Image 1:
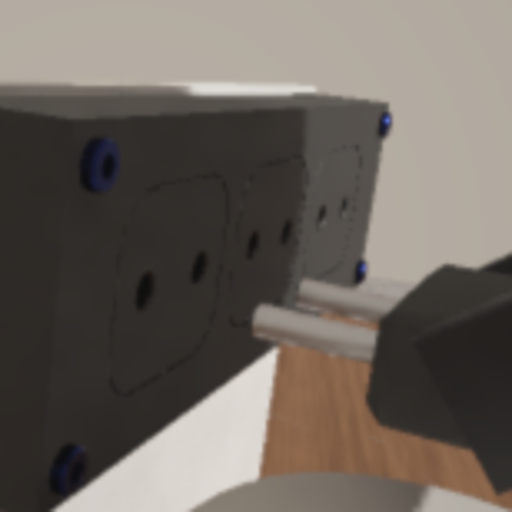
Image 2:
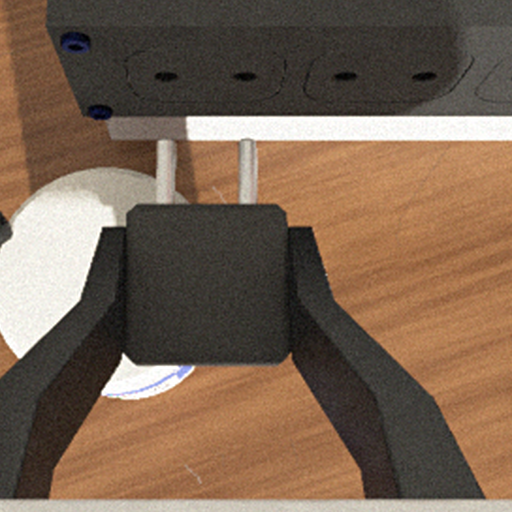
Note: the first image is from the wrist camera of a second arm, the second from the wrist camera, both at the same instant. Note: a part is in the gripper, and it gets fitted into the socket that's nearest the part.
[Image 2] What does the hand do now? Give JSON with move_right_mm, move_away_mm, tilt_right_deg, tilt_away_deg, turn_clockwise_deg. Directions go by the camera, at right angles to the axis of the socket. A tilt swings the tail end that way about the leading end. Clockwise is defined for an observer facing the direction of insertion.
{"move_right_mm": -0.3, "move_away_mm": -0.3, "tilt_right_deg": 0, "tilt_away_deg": 0, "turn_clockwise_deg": 0}
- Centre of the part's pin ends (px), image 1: (278, 304)
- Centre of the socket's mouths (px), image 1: (174, 279)
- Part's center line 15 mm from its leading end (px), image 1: (384, 329)
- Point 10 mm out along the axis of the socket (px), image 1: (236, 294)
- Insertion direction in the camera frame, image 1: [-0.88, -0.19, 0.44]
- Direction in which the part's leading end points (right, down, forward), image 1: [-0.88, -0.19, 0.44]
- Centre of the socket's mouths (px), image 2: (205, 77)
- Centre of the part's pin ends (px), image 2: (206, 140)
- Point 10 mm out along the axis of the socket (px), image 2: (205, 115)
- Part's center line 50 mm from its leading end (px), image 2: (207, 354)
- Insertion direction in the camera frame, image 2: [0.00, -0.96, 0.26]
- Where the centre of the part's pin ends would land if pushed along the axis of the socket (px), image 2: (206, 77)
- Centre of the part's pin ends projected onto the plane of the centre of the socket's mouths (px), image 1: (174, 280)
